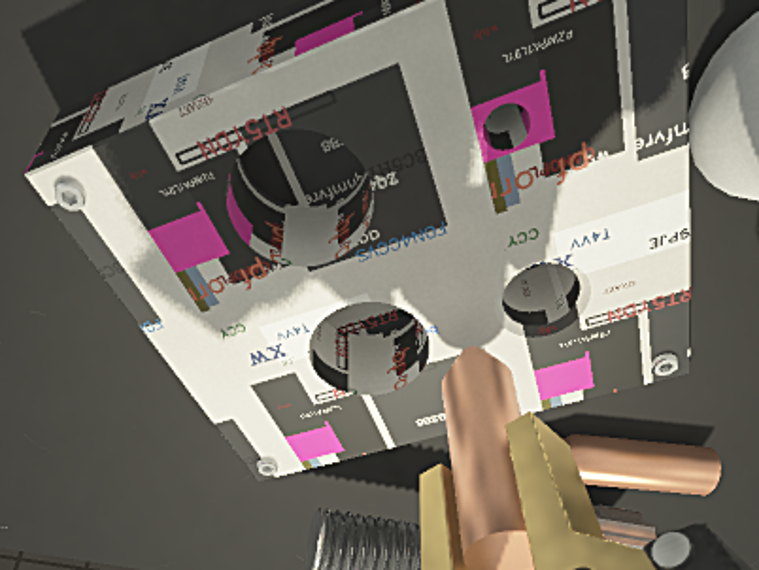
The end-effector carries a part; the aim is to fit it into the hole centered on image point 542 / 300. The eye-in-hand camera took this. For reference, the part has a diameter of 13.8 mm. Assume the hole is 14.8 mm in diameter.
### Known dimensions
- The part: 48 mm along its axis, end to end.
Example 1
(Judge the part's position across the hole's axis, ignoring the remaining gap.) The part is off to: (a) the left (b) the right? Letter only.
a

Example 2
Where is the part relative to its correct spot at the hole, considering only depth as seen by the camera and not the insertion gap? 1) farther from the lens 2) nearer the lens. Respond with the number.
1

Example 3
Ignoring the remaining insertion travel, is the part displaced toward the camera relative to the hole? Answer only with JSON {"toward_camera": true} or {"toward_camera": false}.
{"toward_camera": false}

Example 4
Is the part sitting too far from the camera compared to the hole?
Yes
